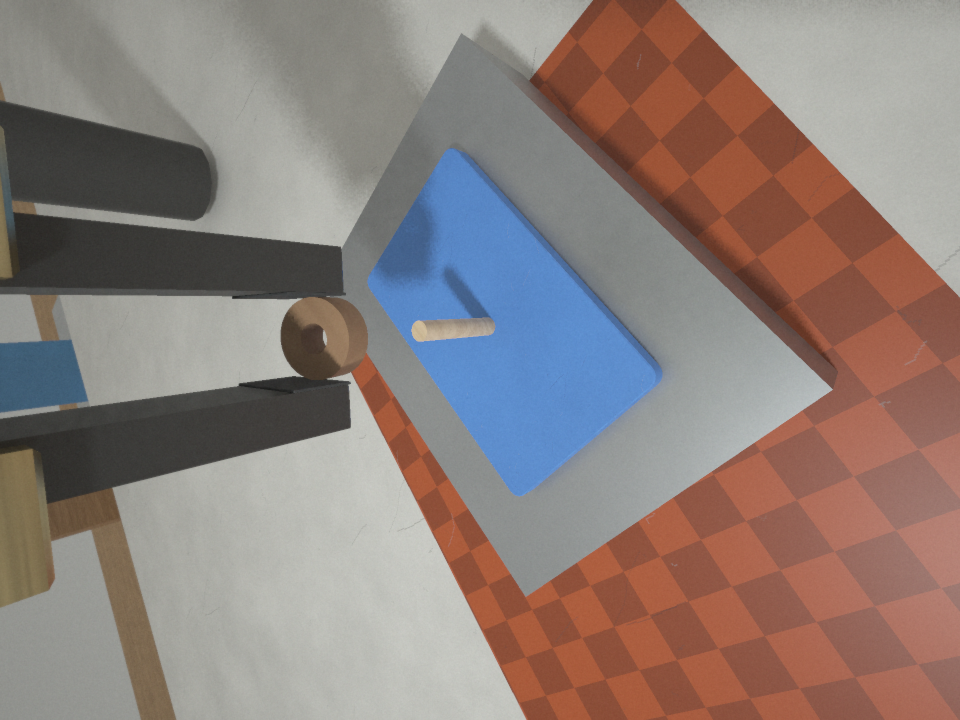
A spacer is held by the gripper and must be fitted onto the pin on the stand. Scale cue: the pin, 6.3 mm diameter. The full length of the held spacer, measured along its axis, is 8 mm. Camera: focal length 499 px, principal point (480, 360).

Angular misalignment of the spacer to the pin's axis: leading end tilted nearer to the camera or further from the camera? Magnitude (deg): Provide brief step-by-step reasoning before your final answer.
If it were straight, the spacer would be seen about 53° from end-on
It's seen about 37° from end-on
Its back end leans 53 - 37 = 16° nearer to the camera, so its leading end points further from the camera
Answer: 16° further
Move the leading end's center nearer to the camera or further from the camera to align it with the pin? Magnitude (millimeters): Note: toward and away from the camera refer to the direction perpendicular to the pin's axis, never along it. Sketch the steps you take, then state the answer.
Leading end at (335, 336), pin at (419, 331)
Gap along the axis ≈ 29.1 mm
Pushed straight on, it lands at (415, 331)
Its miss has a component of 3.2 px further from the camera
Scale that way ≈ 2.42 px/mm
Offset = 3.2 / 2.42 = 1.3 mm
Answer: 1.3 mm nearer
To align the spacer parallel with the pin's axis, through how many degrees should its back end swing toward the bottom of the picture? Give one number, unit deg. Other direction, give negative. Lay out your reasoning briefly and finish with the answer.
Leading end at (335, 336)
10 mm back along its center line: (308, 339)
If it were straight, that would be at (300, 339)
The difference has a component of 1.1 px toward the bottom of the picture
At about 4.25 px/mm, that's 1.1 / 4.25 = 0.3 mm
Its back end leans asin(0.3 / 10) = 2° that way, so its leading end points toward the top of the picture
Answer: -2
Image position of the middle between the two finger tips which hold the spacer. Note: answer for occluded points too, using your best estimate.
(318, 338)
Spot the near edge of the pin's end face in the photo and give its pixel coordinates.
(426, 330)
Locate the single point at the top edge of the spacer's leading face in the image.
(331, 297)
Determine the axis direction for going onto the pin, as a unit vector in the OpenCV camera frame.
[0.60, -0.09, 0.79]
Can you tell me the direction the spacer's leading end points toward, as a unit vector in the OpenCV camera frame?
[0.35, -0.11, 0.93]
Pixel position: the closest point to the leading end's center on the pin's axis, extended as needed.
(338, 336)
